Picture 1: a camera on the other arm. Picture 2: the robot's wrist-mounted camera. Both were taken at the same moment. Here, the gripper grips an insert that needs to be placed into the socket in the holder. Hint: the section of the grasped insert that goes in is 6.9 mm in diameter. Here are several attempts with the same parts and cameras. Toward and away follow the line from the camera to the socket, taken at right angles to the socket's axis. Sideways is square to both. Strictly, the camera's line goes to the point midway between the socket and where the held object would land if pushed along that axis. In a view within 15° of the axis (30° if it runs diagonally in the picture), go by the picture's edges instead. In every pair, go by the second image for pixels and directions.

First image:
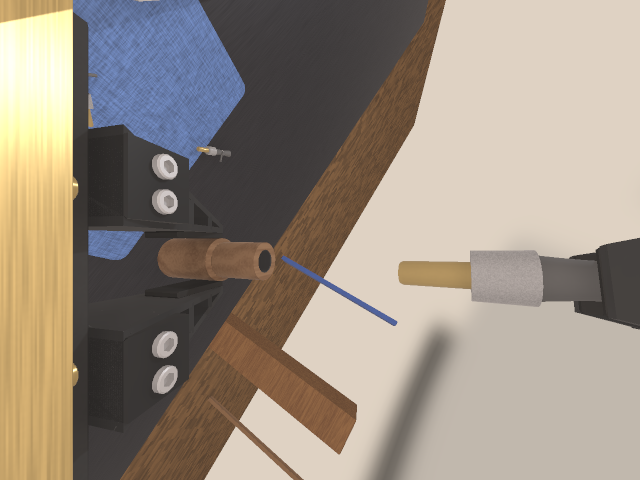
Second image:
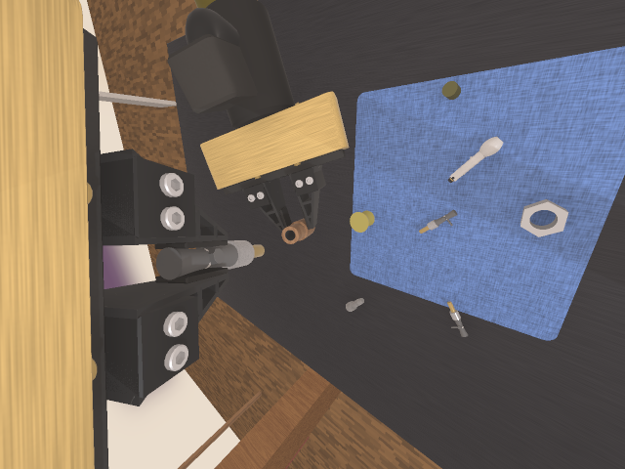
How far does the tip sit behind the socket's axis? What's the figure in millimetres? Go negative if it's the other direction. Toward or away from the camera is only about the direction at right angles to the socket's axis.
1.7
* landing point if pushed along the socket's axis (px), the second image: [288, 235]
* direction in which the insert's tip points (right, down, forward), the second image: [0.26, 0.00, 0.96]

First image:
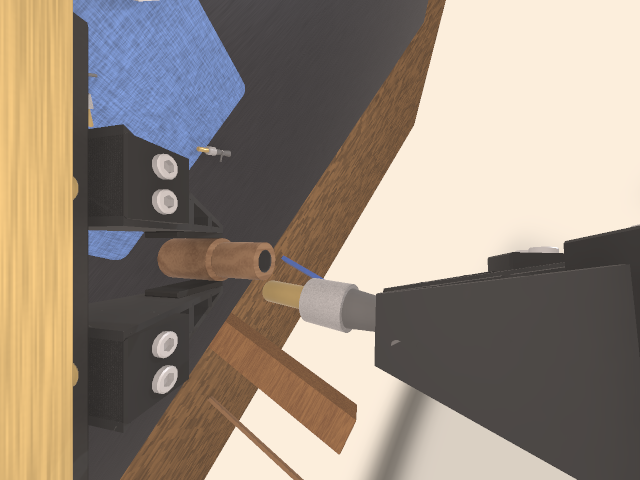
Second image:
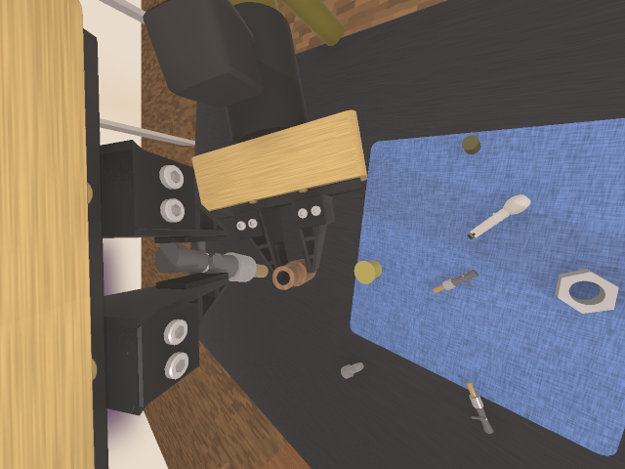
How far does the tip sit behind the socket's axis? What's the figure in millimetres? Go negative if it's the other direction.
8.1
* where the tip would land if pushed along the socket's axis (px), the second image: [267, 270]
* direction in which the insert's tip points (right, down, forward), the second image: [0.33, 0.22, 0.92]

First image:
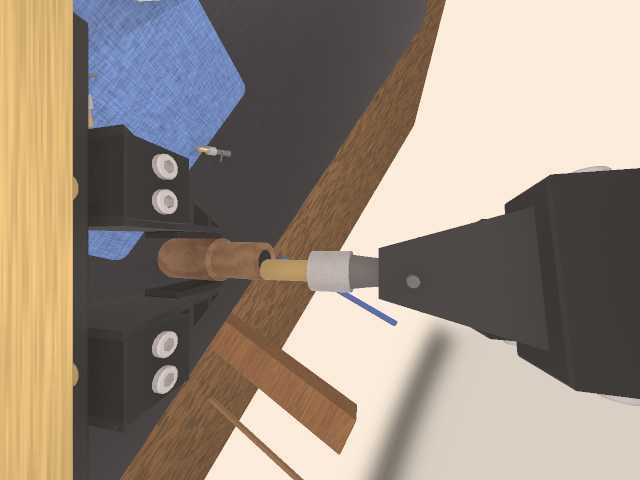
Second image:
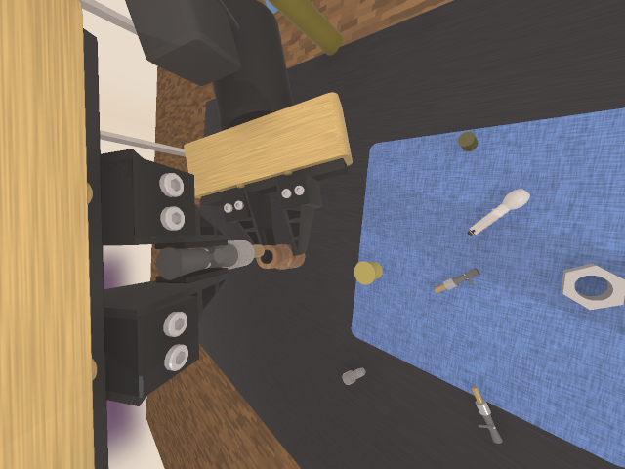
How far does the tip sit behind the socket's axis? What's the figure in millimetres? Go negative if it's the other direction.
3.1
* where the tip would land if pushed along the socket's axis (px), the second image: [261, 250]
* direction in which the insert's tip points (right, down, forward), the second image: [0.26, 0.00, 0.96]

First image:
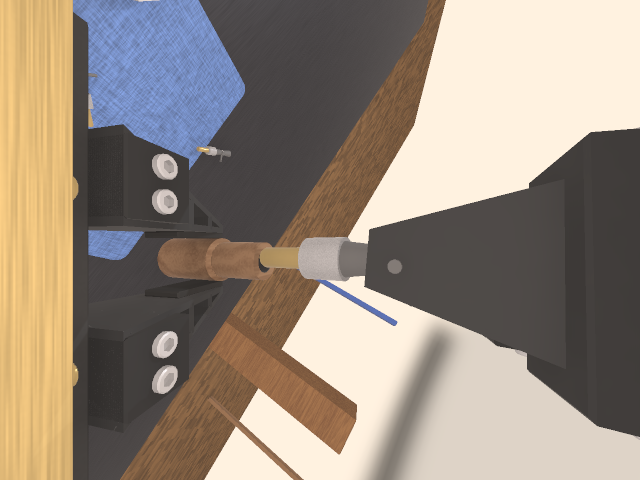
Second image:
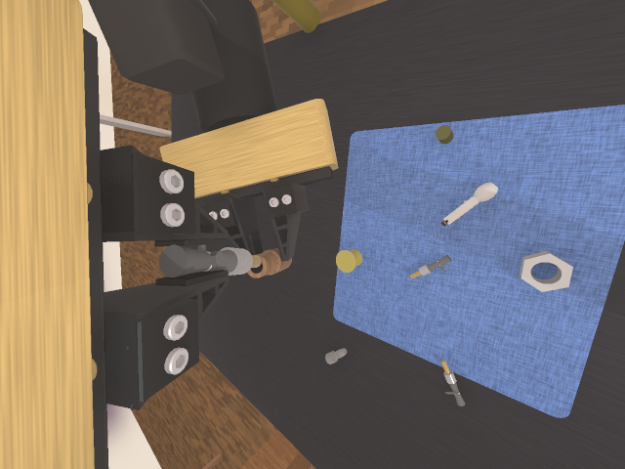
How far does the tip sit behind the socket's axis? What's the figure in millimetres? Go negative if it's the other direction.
-2.0
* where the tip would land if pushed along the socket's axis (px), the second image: [257, 261]
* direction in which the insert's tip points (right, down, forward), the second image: [0.21, 0.11, 0.97]
